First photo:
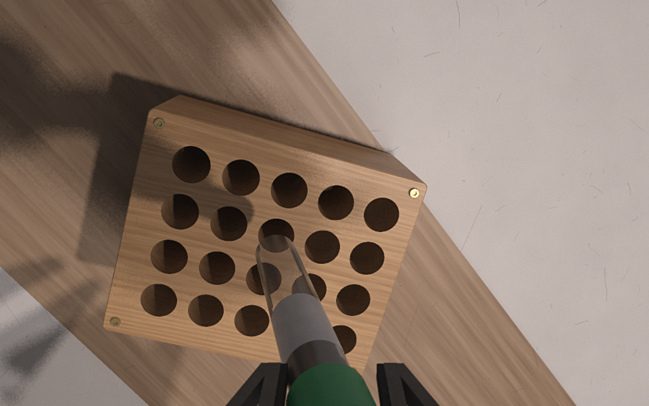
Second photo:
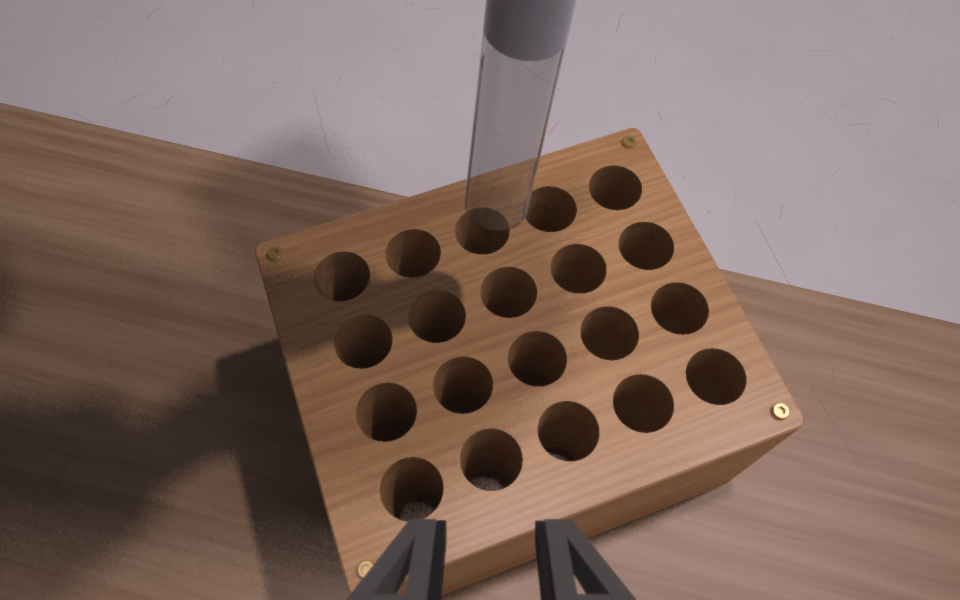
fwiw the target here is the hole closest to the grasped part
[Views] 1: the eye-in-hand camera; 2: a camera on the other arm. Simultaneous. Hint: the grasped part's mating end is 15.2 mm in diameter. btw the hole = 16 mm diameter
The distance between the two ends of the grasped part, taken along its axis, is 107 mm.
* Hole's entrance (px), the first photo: (276, 235)
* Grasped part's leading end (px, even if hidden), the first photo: (275, 253)
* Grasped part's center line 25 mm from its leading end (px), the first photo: (284, 279)
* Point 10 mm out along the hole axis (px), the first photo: (276, 243)
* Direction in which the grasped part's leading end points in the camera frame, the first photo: [-0.21, -0.26, 0.94]
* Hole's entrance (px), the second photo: (508, 291)
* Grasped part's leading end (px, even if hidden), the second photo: (495, 206)
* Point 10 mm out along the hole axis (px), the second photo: (509, 275)
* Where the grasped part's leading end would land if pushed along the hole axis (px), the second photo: (494, 278)
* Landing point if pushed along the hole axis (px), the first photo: (274, 223)

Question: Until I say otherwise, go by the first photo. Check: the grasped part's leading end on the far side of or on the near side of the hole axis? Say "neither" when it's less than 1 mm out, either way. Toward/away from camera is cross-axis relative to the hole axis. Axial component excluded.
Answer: Near side

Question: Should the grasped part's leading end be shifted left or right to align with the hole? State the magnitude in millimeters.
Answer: 0.5 mm right

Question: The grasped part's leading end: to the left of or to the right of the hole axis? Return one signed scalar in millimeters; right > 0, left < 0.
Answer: -0.5

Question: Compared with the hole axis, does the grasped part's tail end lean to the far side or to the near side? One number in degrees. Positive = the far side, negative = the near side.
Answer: 0

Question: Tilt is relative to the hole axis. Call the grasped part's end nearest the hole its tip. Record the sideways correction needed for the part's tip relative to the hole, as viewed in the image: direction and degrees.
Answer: Right, 7°
